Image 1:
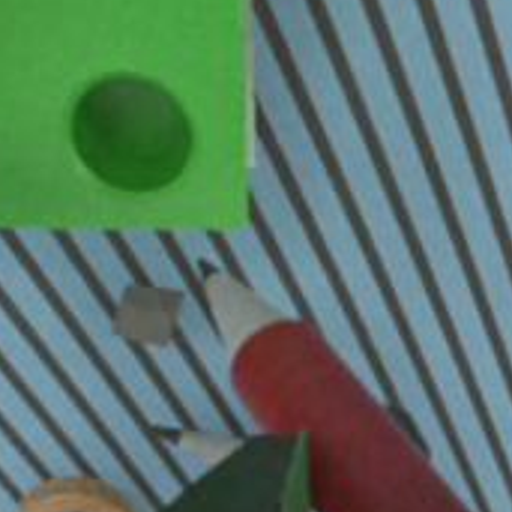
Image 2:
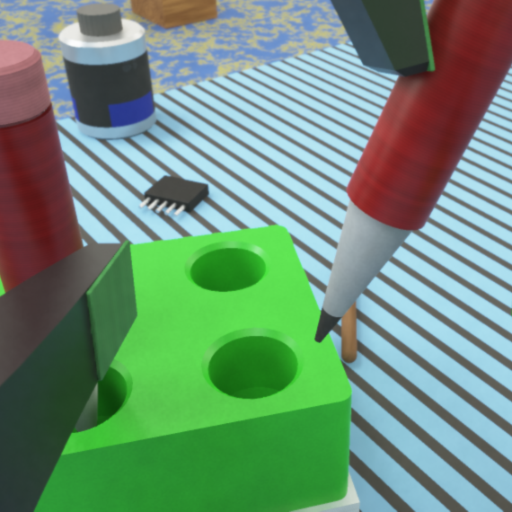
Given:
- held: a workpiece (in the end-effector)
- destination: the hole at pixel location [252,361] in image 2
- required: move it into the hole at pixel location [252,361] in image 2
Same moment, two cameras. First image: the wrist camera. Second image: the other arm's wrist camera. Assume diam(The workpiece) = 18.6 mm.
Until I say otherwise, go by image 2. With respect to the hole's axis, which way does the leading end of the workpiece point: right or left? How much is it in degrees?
left, 22°

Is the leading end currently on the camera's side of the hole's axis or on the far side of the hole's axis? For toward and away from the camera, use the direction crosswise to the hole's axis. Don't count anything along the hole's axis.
camera's side

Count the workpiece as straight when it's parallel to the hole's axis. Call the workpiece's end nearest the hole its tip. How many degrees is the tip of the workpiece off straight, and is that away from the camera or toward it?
2°, toward the camera

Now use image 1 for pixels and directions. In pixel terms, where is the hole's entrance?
(131, 139)

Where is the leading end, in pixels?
(200, 261)

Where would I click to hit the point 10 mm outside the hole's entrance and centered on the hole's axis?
(127, 158)

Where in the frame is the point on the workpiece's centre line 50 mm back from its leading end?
(304, 398)

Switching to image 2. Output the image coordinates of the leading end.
(317, 340)

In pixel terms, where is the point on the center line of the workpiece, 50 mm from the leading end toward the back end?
(407, 162)

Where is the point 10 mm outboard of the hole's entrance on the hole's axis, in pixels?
(251, 333)

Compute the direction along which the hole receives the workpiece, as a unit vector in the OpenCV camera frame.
[-0.01, 0.82, 0.57]

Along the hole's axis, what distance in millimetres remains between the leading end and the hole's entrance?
20 mm

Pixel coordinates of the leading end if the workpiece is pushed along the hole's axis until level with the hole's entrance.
(317, 398)

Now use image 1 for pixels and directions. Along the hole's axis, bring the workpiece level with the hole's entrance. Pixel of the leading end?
(203, 219)

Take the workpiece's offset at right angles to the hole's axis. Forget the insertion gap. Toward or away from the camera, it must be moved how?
Toward the camera

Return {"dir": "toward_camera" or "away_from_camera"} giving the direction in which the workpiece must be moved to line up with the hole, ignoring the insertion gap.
{"dir": "toward_camera"}
